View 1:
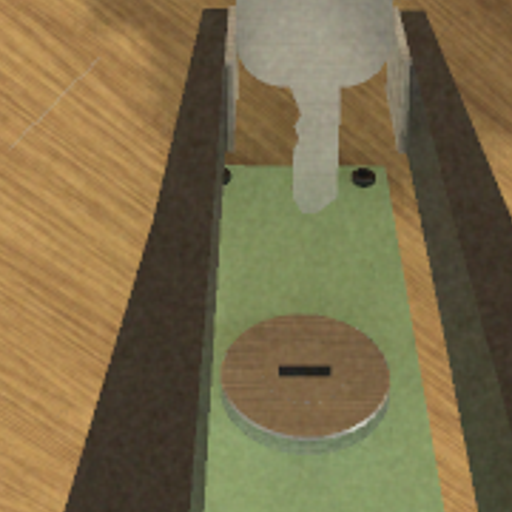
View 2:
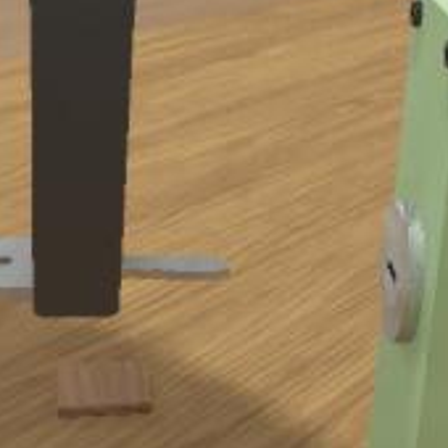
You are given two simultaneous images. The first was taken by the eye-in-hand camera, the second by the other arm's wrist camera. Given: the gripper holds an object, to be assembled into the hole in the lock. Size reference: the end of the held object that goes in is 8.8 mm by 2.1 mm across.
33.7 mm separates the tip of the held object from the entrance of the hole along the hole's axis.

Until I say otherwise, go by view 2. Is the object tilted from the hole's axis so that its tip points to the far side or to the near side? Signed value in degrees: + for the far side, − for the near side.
+0.1
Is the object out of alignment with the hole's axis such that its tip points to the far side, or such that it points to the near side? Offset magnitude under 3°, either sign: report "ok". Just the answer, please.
ok
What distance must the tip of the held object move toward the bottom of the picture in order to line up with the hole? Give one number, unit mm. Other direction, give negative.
-0.1
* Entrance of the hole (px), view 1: (305, 371)
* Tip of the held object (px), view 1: (309, 208)
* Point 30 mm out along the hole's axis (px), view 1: (309, 227)
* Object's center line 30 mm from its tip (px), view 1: (313, 47)
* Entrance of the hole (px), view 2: (392, 271)
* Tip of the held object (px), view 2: (228, 270)
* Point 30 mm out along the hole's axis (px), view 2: (247, 269)
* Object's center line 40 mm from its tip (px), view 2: (17, 268)
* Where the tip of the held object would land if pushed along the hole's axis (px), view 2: (392, 271)
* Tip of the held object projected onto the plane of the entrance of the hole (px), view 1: (305, 370)
